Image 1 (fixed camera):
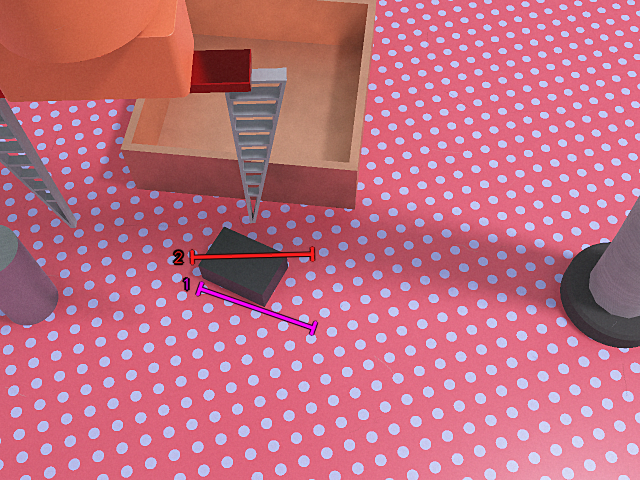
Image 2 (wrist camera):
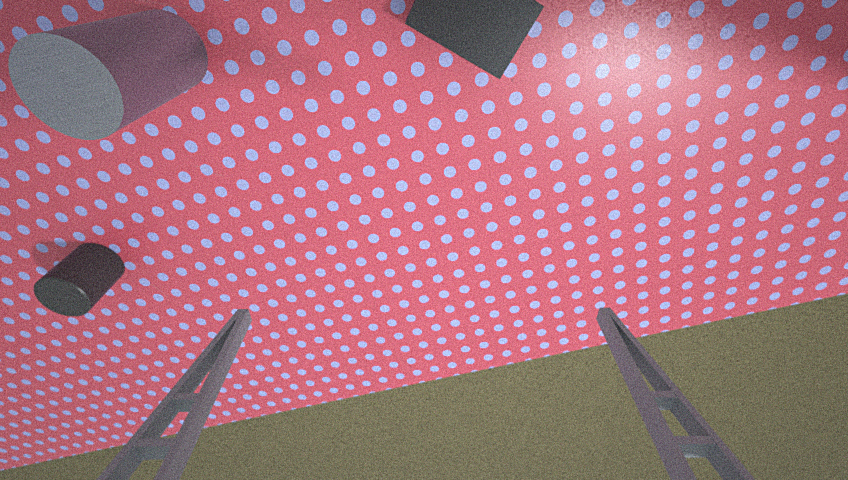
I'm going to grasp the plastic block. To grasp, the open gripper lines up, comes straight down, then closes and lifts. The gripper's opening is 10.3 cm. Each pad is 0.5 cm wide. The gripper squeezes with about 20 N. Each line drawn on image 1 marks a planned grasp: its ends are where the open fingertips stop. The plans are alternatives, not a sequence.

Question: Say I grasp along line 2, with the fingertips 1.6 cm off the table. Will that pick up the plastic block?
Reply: No

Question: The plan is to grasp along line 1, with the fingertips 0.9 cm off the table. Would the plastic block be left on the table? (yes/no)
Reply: yes

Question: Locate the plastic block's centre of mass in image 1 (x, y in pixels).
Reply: (244, 266)
